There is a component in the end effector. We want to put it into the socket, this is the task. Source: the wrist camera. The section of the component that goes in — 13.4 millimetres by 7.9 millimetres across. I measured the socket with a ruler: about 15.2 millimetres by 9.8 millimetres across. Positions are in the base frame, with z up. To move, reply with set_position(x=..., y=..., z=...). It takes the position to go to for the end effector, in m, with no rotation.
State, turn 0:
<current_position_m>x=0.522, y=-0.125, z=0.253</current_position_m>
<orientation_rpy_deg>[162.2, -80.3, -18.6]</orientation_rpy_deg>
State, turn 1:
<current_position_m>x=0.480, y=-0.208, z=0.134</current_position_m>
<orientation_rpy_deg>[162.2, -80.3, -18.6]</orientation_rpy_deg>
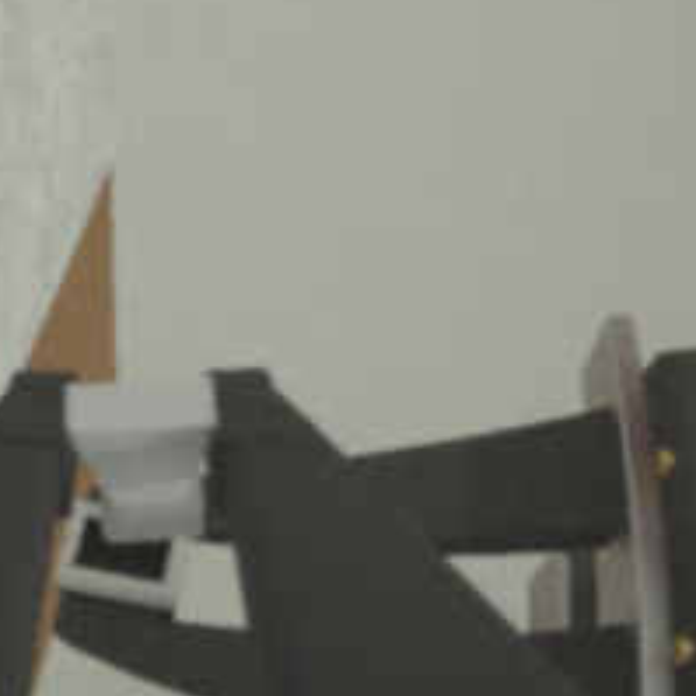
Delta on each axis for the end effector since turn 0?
x=-0.042, y=-0.083, z=-0.119

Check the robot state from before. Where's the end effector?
x=0.480, y=-0.208, z=0.134
